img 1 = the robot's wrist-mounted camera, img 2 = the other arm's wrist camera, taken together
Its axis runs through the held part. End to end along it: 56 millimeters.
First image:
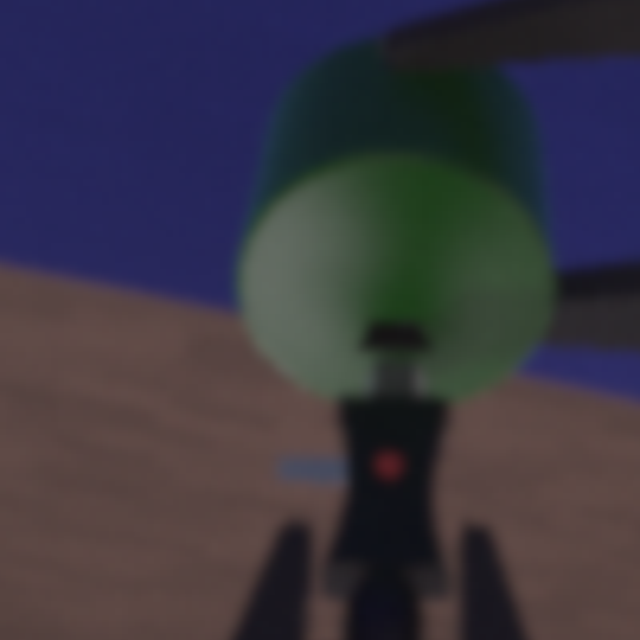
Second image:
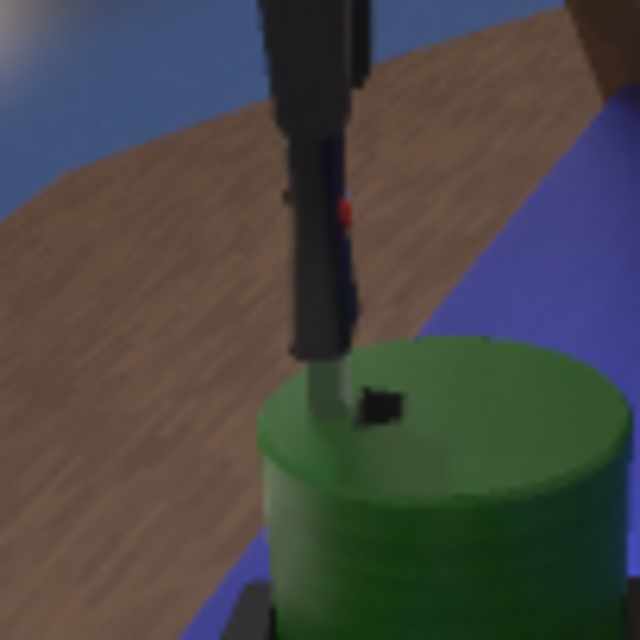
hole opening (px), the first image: (395,336)
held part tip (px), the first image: (395,370)
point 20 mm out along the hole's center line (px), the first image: (388,459)
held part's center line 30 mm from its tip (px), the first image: (385,564)
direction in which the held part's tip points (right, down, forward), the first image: [-0.03, -0.70, 0.72]
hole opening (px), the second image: (381,407)
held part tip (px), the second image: (331,406)
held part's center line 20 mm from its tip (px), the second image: (318,195)
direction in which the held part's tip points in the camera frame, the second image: [0.00, 0.84, 0.55]
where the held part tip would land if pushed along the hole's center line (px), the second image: (331,408)
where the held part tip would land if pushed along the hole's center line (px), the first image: (395,369)
